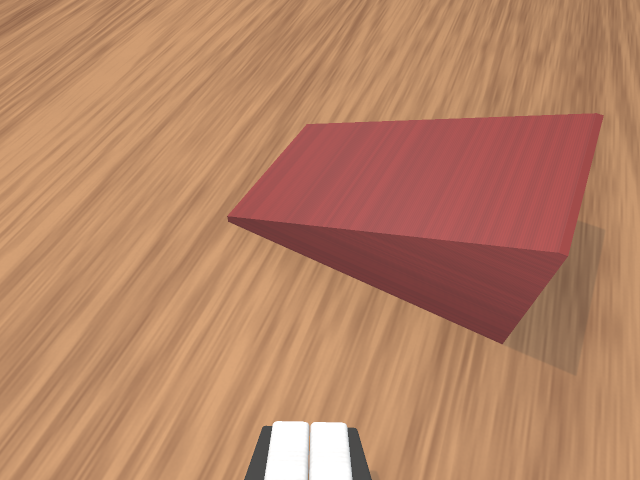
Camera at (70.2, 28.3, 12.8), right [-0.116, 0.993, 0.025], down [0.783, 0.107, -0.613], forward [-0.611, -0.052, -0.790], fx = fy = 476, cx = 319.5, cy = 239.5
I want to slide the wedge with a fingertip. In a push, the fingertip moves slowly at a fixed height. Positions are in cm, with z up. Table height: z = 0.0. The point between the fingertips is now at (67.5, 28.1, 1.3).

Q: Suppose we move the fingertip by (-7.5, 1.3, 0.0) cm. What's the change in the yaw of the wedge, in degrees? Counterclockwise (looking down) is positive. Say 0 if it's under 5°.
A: -15

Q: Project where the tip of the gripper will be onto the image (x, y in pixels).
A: (379, 214)

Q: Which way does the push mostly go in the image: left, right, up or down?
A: up

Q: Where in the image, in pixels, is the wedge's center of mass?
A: (434, 204)

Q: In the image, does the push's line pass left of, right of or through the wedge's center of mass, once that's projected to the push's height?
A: Left of it

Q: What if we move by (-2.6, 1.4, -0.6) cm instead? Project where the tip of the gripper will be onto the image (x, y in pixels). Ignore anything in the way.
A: (374, 367)

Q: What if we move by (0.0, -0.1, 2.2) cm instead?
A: (303, 426)

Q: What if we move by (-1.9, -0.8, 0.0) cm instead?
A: (285, 372)
